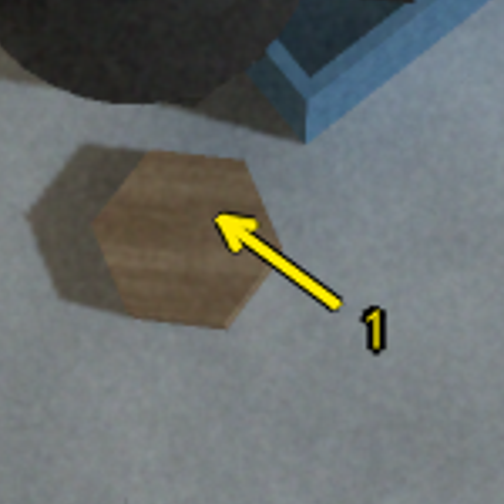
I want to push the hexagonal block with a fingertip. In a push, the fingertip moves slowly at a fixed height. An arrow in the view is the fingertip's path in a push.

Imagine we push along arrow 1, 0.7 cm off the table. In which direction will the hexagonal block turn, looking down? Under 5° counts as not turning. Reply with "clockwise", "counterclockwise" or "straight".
counterclockwise

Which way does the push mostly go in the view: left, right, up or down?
left

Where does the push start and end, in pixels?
From (335, 303) to (222, 219)
